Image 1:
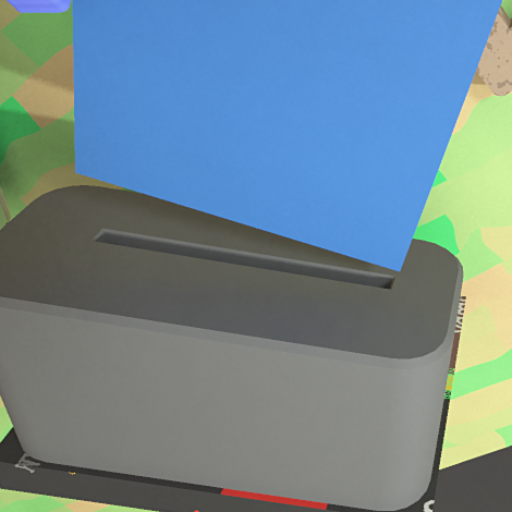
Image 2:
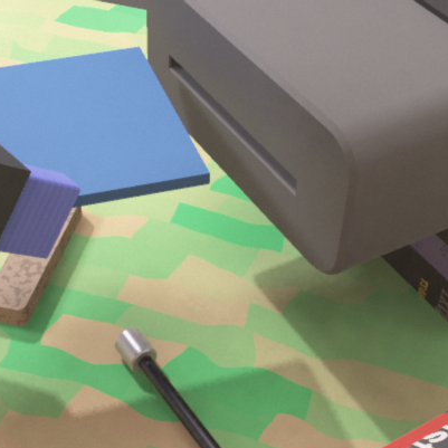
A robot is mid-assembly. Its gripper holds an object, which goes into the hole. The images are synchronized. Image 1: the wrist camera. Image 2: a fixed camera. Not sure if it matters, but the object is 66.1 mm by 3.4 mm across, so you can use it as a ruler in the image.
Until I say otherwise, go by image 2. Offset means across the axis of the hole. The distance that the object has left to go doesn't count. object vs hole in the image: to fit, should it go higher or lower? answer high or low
low
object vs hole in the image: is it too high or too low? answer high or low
high
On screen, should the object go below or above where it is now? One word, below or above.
below
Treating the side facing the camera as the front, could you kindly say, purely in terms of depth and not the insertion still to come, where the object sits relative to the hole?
In front of it
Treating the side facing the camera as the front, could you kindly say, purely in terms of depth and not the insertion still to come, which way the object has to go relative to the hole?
Toward the back
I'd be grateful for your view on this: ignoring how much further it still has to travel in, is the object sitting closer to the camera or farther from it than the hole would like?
closer
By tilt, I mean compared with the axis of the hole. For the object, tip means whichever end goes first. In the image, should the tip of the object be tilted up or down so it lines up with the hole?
up
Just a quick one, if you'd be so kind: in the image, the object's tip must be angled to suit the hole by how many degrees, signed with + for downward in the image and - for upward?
-9°
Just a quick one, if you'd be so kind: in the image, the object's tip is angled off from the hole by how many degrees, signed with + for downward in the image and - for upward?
+9°
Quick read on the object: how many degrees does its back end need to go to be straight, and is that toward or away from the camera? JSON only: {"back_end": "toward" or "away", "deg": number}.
{"back_end": "toward", "deg": 8}
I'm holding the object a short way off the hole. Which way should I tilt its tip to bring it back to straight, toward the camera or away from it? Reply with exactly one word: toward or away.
away
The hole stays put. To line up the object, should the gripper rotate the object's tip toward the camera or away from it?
Rotate the tip 8° away from the camera.
